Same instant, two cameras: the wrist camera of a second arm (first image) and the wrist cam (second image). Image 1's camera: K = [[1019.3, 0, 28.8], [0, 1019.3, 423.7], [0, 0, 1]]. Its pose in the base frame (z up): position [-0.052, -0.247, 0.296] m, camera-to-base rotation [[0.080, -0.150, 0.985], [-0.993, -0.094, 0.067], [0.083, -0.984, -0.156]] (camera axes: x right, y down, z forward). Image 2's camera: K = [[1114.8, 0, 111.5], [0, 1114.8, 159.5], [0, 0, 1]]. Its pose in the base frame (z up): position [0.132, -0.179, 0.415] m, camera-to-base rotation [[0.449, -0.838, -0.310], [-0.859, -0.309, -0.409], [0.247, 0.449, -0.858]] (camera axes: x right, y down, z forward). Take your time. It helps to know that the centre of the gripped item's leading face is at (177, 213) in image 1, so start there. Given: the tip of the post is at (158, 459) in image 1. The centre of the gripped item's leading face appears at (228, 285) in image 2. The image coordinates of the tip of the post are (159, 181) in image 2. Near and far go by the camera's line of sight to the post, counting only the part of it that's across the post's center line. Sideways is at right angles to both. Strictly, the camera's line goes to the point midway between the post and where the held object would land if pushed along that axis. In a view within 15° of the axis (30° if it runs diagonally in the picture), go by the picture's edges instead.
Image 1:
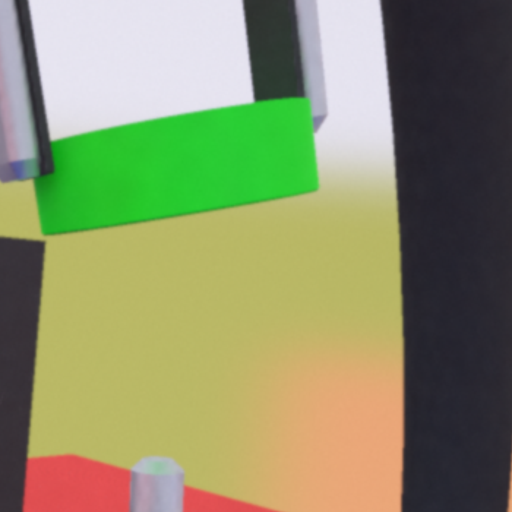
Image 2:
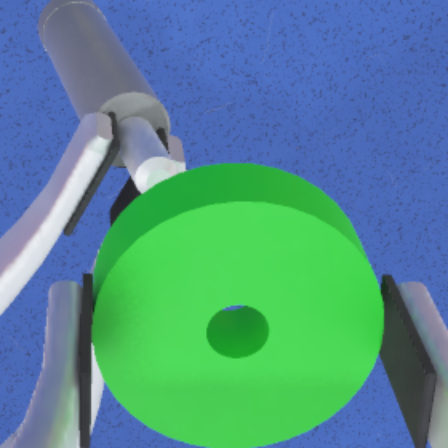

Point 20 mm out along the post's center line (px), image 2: (194, 243)
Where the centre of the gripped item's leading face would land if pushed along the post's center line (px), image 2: (167, 180)
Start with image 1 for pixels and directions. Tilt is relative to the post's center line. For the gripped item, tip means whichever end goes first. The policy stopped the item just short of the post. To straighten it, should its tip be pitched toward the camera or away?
Its tip should be pitched toward the camera.
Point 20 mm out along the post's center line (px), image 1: (164, 304)
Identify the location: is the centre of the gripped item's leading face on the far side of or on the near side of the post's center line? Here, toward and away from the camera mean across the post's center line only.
Far side
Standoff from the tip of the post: 32 mm
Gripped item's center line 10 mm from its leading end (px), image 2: (237, 328)
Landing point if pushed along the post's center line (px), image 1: (166, 458)
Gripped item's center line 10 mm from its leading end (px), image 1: (166, 132)
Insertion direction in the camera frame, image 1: [-0.02, 0.99, 0.13]
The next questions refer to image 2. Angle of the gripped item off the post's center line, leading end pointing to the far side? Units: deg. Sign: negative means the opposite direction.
6
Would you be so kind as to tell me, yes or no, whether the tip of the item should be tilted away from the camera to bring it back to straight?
No
